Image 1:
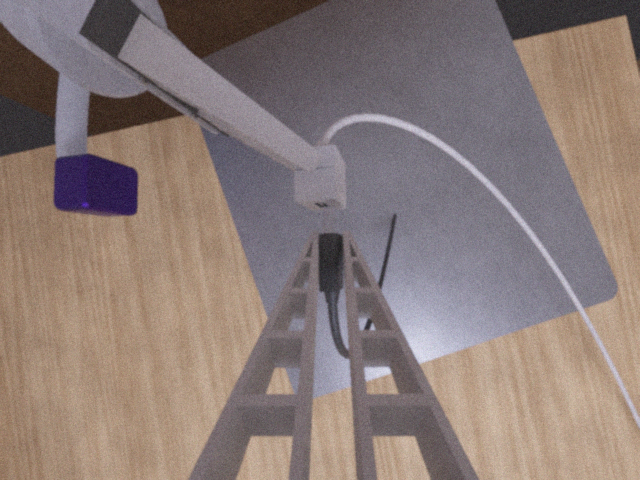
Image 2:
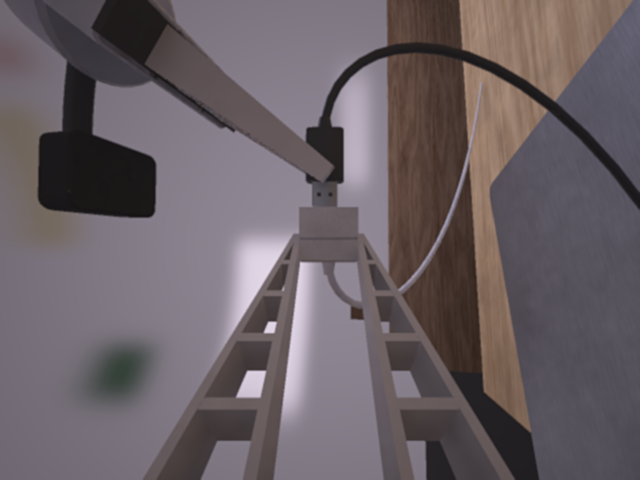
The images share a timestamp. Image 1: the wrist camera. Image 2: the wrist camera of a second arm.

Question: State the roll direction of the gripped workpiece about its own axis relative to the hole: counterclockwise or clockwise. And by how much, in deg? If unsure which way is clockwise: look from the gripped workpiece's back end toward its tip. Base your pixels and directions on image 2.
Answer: clockwise, 1.1 deg
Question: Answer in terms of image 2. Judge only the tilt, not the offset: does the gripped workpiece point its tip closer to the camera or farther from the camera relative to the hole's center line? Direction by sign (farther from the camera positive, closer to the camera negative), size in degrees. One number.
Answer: 0.0
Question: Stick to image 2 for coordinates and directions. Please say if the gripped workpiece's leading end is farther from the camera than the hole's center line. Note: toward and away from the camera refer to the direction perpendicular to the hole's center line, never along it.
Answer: yes
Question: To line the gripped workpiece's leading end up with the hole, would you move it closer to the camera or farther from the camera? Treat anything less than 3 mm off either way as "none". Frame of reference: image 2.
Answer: closer
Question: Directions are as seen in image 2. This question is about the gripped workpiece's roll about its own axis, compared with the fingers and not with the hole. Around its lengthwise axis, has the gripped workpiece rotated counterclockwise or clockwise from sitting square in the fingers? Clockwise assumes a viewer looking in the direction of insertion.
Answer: counterclockwise
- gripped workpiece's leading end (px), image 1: (331, 208)
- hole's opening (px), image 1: (322, 205)
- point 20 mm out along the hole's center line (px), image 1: (322, 247)
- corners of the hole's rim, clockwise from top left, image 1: (313, 203), (324, 202), (330, 207), (320, 207)
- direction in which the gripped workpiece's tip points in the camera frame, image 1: [-0.01, -1.00, 0.03]
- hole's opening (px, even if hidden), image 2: (328, 209)
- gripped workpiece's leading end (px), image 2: (324, 207)
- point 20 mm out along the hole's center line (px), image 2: (328, 166)
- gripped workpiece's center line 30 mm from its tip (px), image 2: (324, 145)
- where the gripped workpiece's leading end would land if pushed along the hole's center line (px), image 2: (324, 211)
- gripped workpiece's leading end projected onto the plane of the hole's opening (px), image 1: (331, 204)
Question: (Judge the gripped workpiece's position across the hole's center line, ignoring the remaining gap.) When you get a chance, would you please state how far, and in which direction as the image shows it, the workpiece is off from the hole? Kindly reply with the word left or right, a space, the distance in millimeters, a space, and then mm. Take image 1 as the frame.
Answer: right 4.1 mm
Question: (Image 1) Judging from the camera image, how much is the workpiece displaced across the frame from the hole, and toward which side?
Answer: 4.1 mm toward the right
